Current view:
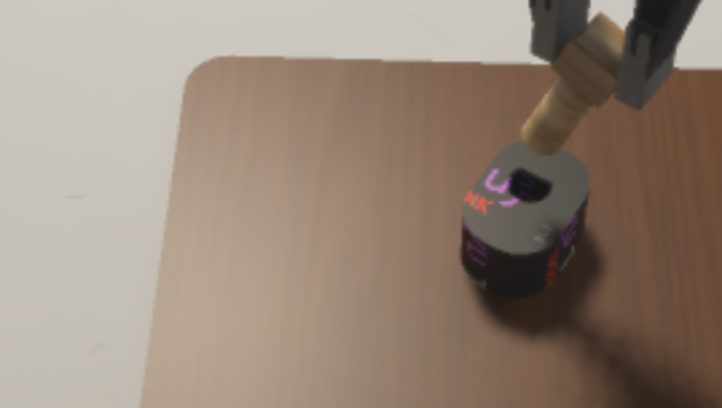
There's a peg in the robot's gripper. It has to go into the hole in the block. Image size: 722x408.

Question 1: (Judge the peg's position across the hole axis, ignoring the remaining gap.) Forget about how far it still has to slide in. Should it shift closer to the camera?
No

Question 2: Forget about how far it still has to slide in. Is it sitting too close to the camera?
Yes

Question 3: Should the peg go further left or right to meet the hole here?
left

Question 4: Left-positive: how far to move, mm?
1.8 mm

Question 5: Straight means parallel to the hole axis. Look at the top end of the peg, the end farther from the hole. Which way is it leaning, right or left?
Right

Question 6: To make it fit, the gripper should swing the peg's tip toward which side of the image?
Right
